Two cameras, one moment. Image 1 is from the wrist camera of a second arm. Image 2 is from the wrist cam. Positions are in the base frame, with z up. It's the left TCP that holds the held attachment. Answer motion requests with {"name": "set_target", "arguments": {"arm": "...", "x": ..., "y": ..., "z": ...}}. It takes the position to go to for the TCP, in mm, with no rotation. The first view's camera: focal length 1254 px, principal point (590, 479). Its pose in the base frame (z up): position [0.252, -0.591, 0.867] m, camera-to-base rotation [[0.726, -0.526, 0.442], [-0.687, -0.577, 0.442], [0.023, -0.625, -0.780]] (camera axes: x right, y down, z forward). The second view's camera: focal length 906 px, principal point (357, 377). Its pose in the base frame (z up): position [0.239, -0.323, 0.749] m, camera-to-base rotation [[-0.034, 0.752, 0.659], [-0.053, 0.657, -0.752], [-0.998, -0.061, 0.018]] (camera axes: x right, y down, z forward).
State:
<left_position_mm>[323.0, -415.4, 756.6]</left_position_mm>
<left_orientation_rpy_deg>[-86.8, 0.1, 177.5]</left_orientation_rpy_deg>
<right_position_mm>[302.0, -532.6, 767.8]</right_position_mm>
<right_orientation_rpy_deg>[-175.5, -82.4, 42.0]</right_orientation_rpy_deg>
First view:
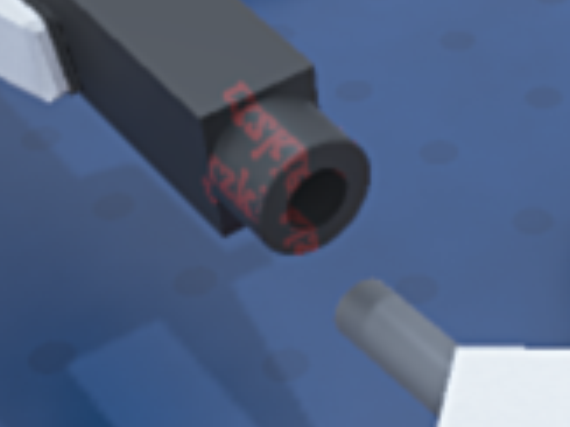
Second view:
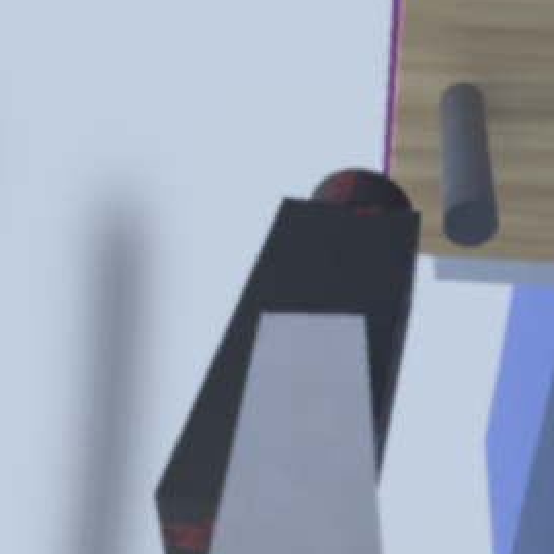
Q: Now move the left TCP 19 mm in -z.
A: {"name": "set_target", "arguments": {"arm": "left", "x": 323.0, "y": -415.4, "z": 737.6}}
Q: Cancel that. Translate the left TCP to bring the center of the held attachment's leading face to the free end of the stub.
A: {"name": "set_target", "arguments": {"arm": "left", "x": 325.3, "y": -418.8, "z": 736.8}}
